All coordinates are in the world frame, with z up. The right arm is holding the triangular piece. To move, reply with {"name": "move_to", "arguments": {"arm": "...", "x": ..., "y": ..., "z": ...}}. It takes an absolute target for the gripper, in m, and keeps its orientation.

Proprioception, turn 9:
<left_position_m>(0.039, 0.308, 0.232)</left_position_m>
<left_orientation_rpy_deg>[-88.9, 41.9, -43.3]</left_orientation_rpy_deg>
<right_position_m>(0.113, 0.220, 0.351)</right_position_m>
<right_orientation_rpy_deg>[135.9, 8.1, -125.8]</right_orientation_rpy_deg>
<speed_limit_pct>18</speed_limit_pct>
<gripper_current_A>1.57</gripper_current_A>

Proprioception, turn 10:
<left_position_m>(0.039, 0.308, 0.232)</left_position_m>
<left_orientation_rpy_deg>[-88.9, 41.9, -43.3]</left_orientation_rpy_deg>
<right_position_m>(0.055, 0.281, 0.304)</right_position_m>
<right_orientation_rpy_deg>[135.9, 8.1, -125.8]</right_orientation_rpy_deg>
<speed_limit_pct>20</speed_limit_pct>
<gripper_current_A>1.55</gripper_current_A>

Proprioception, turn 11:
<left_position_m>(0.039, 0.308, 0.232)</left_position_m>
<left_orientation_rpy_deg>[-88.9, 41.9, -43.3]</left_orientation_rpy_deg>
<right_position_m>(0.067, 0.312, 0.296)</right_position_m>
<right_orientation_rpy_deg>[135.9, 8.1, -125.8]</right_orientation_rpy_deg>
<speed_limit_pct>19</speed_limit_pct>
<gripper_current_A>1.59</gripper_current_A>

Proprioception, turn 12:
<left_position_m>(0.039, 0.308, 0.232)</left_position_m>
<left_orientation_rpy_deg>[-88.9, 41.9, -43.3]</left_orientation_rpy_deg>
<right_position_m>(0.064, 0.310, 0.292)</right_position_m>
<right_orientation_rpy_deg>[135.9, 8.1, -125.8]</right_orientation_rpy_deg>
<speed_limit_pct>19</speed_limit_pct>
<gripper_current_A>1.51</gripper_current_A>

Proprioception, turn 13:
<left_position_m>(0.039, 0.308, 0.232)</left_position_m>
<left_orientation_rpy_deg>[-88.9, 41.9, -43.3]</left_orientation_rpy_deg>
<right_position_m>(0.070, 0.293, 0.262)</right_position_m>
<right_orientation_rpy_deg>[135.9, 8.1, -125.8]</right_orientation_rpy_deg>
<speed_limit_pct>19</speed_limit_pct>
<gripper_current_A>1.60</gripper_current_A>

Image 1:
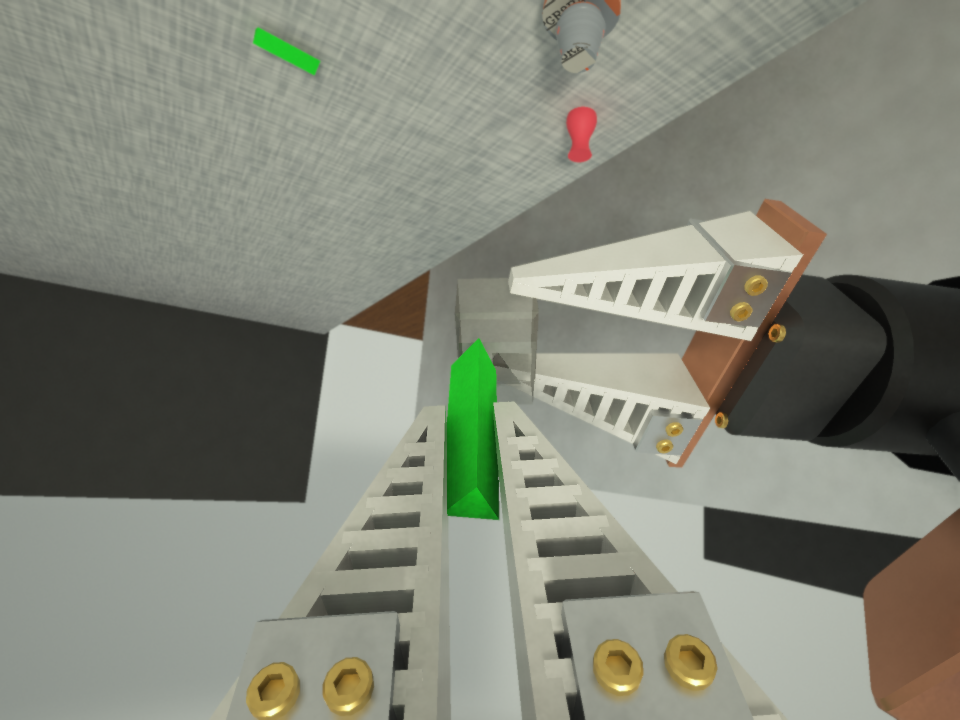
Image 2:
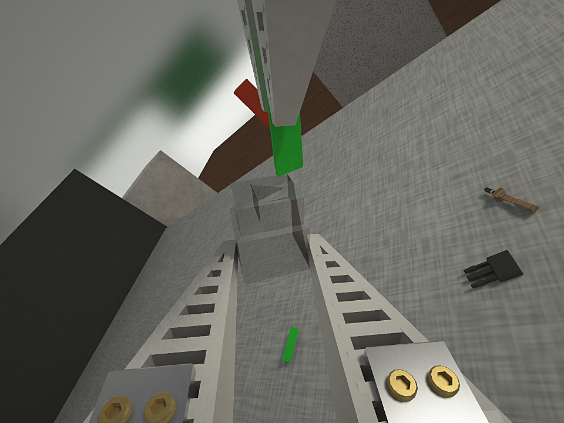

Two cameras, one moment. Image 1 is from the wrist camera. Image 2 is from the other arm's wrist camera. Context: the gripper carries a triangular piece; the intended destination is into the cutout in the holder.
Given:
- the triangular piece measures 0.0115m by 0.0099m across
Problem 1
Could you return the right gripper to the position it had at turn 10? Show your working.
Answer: Now at (0.070, 0.293, 0.262)
Move by (-0.015, -0.012, 0.042)
x: 0.070 - 0.015 = 0.055
y: 0.293 - 0.012 = 0.281
z: 0.262 + 0.042 = 0.304
Answer: {"name": "move_to", "arguments": {"arm": "right", "x": 0.055, "y": 0.281, "z": 0.304}}
